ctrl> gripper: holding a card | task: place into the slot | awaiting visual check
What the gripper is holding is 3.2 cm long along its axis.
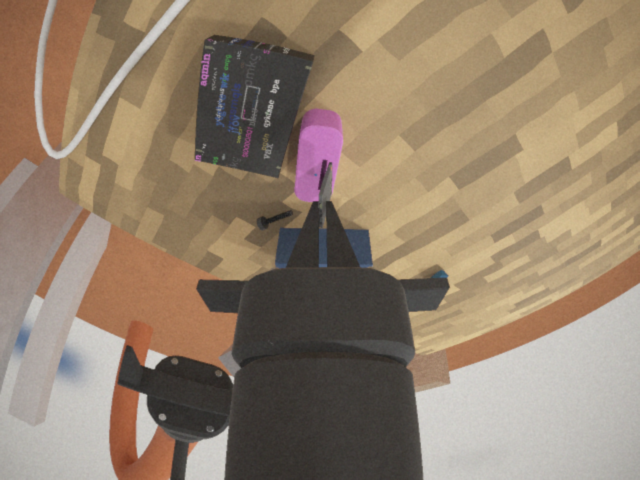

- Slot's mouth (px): [322, 175]
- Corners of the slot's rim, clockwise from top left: [322, 159], [327, 159], [322, 190], [317, 189]
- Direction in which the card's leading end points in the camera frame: [0.20, -0.73, 0.65]
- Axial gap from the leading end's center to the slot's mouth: 7.9 mm
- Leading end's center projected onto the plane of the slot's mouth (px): [330, 170]
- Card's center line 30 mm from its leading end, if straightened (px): [331, 211]

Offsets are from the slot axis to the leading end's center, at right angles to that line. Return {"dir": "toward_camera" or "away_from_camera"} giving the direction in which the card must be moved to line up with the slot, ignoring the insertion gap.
{"dir": "away_from_camera"}

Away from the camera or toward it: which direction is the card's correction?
Away from the camera.

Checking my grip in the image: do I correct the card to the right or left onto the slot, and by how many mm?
Left, 5.1 mm

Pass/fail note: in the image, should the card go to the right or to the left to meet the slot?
To the left

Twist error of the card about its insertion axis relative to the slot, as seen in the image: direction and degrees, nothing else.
counterclockwise 8°

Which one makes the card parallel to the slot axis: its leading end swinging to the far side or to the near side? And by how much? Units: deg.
Near side, 2°

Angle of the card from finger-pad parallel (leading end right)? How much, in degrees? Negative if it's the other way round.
+11

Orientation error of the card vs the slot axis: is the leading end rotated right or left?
Right
